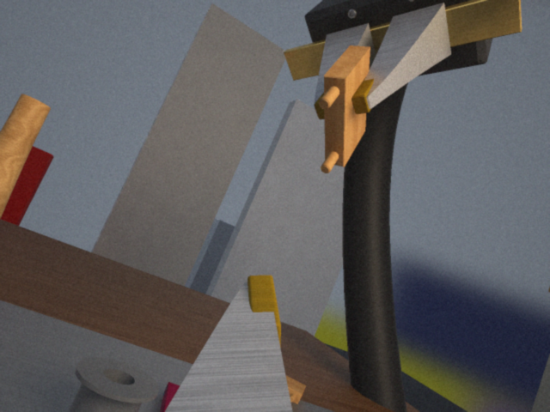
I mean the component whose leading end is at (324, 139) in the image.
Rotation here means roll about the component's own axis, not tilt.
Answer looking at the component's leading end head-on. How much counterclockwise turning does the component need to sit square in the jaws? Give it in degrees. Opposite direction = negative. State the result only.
+17
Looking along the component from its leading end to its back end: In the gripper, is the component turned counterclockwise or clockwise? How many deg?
clockwise, 17°
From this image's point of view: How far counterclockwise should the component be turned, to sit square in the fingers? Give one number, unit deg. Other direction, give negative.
+17
